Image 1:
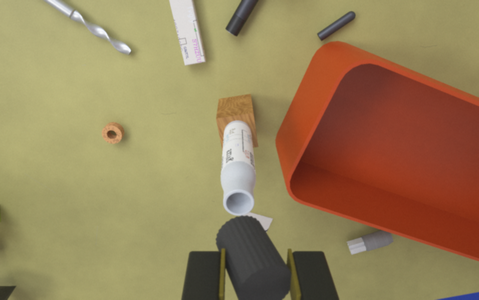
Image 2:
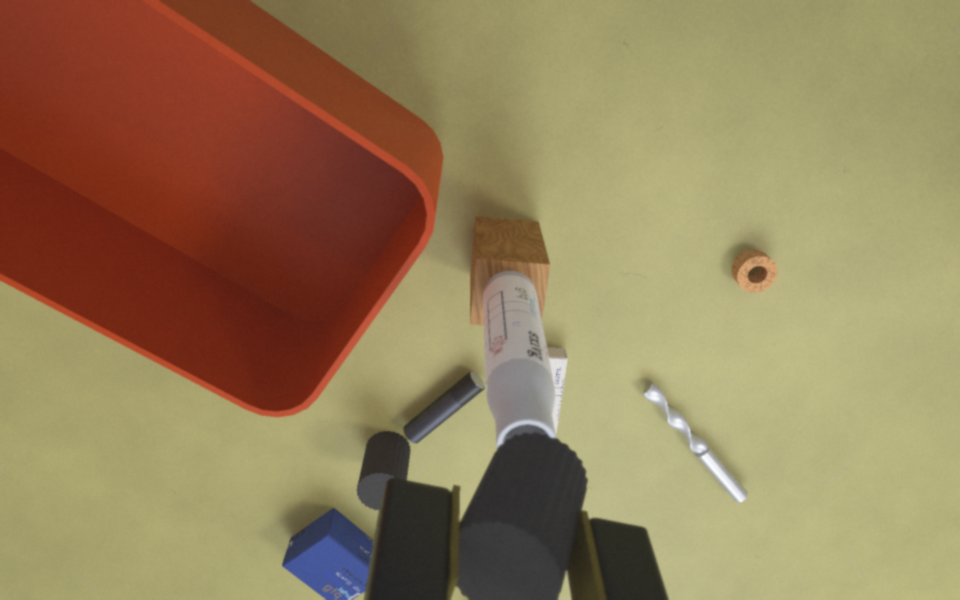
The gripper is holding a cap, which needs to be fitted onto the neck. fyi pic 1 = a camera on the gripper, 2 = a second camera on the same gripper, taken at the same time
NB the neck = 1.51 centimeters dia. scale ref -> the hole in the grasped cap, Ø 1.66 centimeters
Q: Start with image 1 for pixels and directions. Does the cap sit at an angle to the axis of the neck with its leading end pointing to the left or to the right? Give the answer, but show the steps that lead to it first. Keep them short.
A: Leading end at (239, 235)
30 mm back along its center line: (265, 286)
If it were straight, that would be at (240, 289)
The difference has a component of 25.2 px to the right
At about 2.72 px/mm, that's 25.2 / 2.72 = 9.3 mm
Its back end leans asin(9.3 / 30) = 18° that way, so its leading end points to the left
Final answer: Left

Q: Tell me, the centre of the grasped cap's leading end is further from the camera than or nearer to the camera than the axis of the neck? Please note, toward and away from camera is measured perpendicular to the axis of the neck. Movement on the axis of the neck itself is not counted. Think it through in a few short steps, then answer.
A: Image 1: leading end at (239, 235), neck at (238, 203)
Image 2: leading end at (538, 475), neck at (526, 444)
Let g be the gap along the axis, d the offset away from image 1's camera, and s the offset to the right in image 1
s ≈ 0.0 mm
In image 1 it looks 14.3 mm out along the axis: 0.57 g + 0.82 d = 14.3
In image 2 it looks 6.9 mm out along the axis: 0.61 g - 0.74 d - 0.28 s = 6.9
Solving: g = 17.6 mm, d = 5.2 mm
Final answer: Further

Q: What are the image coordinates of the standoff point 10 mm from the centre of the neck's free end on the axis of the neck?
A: (239, 215)

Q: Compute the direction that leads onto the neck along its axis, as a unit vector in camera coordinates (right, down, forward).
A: [0.00, -0.44, 0.90]

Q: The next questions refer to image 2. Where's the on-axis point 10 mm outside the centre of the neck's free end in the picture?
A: (529, 471)

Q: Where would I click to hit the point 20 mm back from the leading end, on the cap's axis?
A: (517, 533)

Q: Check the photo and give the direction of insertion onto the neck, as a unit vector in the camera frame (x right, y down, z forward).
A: [0.00, -0.44, 0.90]

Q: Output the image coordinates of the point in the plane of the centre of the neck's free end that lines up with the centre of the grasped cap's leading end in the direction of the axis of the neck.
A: (532, 427)

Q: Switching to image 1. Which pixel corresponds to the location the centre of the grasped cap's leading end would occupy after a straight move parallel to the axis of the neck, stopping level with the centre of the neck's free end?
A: (238, 212)
